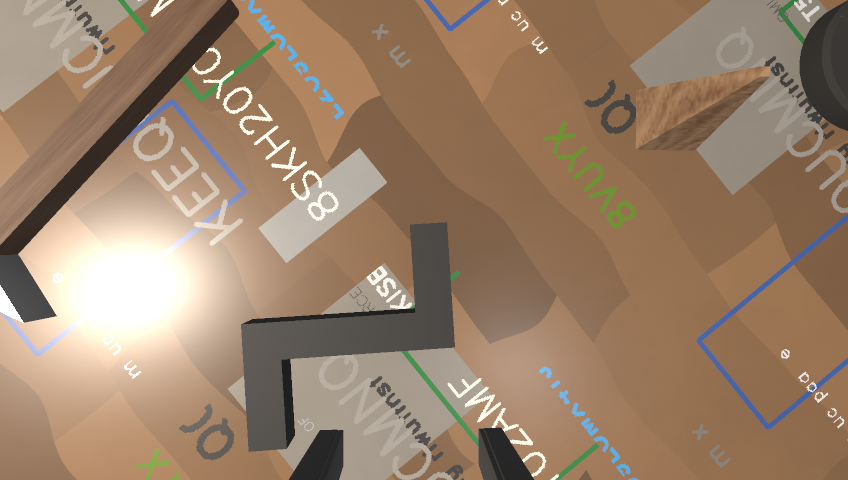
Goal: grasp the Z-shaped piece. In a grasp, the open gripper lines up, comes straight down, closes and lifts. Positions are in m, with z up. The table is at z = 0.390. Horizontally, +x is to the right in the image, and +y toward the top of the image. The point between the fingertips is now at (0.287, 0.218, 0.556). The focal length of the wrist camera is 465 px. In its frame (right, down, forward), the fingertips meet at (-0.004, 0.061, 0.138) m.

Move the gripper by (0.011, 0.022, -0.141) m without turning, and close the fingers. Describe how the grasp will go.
The fingers miss it, and close on air.

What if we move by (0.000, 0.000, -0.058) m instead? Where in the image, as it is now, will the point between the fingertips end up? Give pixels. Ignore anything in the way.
(411, 387)

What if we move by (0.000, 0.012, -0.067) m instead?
(411, 354)

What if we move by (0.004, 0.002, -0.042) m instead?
(421, 395)

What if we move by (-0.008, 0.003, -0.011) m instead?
(386, 424)
